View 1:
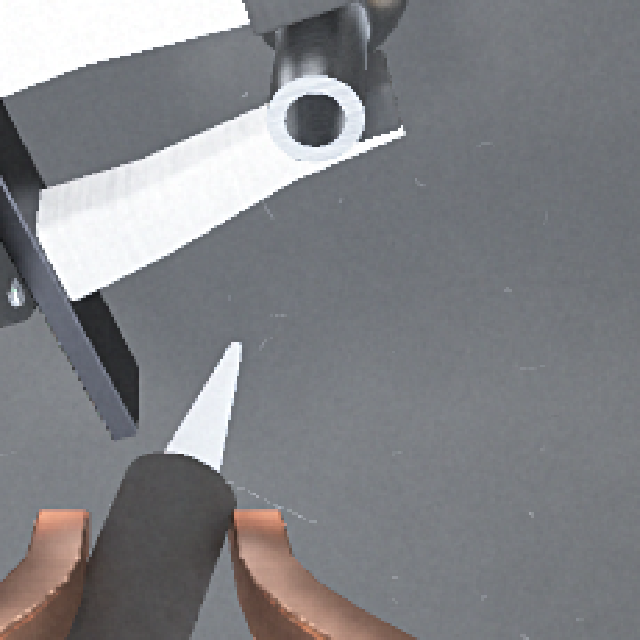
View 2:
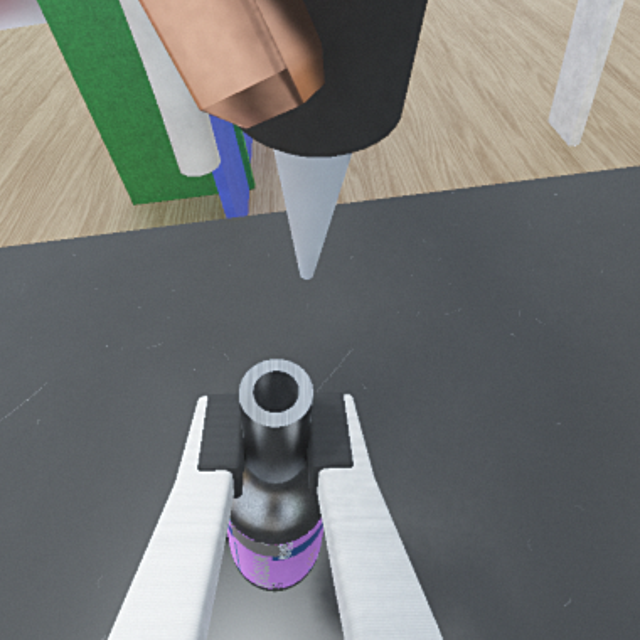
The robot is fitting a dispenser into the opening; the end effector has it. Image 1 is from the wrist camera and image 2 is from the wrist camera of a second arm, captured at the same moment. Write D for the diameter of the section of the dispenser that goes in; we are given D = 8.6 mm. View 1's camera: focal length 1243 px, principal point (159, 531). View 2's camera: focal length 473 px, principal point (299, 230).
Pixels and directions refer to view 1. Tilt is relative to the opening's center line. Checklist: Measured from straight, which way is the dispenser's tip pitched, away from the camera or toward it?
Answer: The tip is pitched 3° toward the camera.
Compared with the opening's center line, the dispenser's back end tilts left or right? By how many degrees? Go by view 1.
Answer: 10 degrees left
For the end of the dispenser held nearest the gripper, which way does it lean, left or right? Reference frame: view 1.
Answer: left
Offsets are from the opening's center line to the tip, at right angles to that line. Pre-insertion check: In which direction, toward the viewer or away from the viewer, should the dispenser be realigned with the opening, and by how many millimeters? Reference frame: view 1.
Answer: Toward the viewer, 7.3 mm
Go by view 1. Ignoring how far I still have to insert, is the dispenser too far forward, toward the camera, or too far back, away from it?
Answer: It's too far back.
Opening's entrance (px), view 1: (315, 120)
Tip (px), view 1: (236, 346)
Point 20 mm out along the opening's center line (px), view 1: (308, 197)
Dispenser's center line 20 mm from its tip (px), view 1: (195, 452)
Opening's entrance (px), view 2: (276, 391)
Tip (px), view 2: (306, 273)
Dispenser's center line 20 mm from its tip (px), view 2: (312, 158)
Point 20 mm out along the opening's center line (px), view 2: (276, 331)
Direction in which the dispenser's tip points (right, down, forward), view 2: [-0.02, 0.63, 0.78]
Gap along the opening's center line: 4.52 cm
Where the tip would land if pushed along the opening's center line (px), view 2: (296, 438)
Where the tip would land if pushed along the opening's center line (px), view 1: (261, 156)
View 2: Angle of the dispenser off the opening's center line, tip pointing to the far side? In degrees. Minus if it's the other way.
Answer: 10
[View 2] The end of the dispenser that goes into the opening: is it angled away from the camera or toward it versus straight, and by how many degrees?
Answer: Away from the camera, 10°
